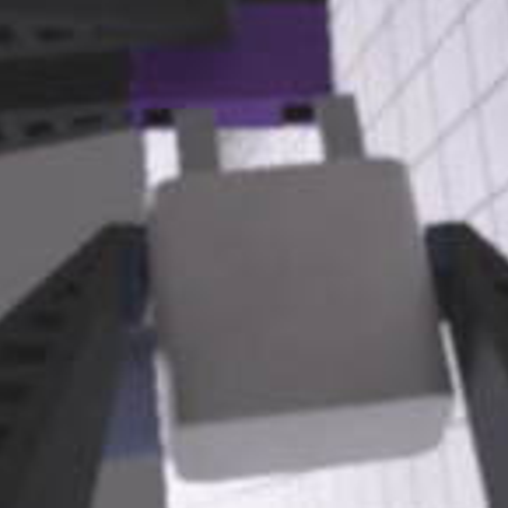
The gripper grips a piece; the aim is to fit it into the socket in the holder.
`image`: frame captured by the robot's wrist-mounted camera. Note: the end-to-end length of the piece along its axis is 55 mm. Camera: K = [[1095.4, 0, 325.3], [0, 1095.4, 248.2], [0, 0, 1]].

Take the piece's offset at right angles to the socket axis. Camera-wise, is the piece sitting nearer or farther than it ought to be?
nearer
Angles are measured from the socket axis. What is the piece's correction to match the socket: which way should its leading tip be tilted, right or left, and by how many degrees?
Right, 5 degrees
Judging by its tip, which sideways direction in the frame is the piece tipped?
Left
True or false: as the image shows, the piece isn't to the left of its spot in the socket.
True
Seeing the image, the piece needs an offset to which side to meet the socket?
The left
